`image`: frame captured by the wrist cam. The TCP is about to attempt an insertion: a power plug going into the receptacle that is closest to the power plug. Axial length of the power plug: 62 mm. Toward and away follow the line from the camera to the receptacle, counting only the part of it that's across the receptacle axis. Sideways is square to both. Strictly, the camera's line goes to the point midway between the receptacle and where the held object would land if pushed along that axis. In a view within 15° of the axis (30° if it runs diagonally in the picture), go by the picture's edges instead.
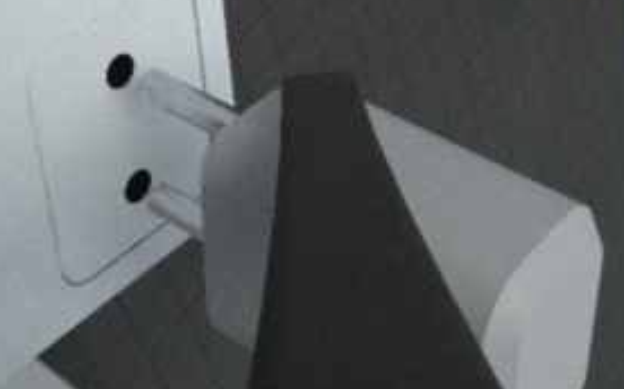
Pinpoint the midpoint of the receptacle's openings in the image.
[129, 130]
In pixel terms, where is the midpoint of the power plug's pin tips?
[152, 140]
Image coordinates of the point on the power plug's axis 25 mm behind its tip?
[295, 219]
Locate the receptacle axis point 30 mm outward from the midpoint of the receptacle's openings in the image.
[296, 205]
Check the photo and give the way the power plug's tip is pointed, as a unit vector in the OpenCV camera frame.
[-0.79, -0.30, 0.53]
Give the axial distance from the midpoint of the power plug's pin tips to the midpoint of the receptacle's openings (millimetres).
5.9
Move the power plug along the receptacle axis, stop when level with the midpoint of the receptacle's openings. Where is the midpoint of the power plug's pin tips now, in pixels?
[121, 126]
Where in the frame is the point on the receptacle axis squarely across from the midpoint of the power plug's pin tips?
[159, 143]
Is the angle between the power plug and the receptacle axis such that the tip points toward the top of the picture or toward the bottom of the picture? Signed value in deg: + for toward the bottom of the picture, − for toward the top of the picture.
-3
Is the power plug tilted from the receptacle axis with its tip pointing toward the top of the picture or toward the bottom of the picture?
up
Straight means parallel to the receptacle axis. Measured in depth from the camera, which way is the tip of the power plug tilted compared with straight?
Toward the camera
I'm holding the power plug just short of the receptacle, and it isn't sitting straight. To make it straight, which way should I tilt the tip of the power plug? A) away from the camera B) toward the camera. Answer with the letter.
A
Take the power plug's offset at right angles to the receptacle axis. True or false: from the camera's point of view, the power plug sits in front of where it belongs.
True
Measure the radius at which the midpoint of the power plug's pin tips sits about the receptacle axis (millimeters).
1.8
